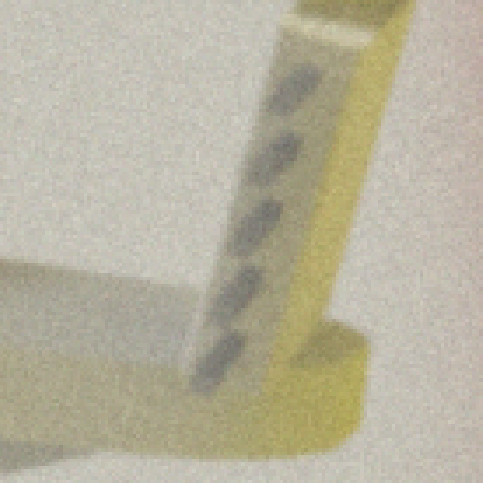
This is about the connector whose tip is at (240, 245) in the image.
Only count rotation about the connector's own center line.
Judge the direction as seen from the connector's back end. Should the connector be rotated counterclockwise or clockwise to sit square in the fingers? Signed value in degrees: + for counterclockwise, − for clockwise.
-10
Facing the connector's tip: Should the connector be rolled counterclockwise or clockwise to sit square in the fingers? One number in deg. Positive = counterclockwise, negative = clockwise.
10
